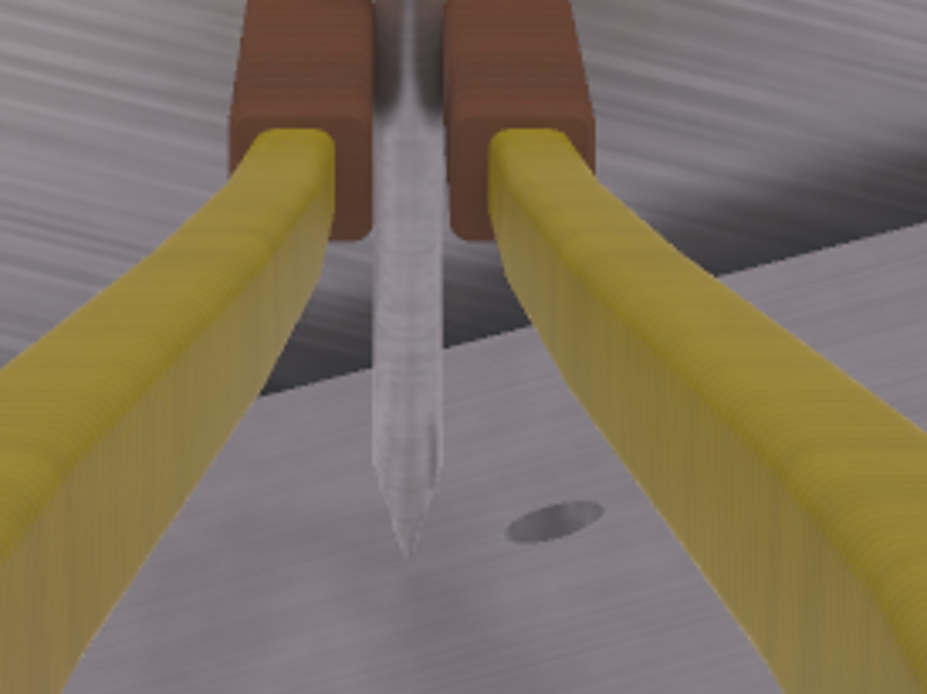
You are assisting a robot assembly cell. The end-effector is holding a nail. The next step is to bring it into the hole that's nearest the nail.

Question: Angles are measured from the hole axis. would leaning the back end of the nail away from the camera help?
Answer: yes

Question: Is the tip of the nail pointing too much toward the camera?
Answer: No

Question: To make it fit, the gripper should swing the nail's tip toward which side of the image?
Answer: Right

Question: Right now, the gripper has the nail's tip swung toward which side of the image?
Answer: Left

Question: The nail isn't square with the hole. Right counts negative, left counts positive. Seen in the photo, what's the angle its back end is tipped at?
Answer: -14°

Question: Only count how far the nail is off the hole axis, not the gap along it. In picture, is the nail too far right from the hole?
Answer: No

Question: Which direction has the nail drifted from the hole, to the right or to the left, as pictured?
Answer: It has drifted to the left.
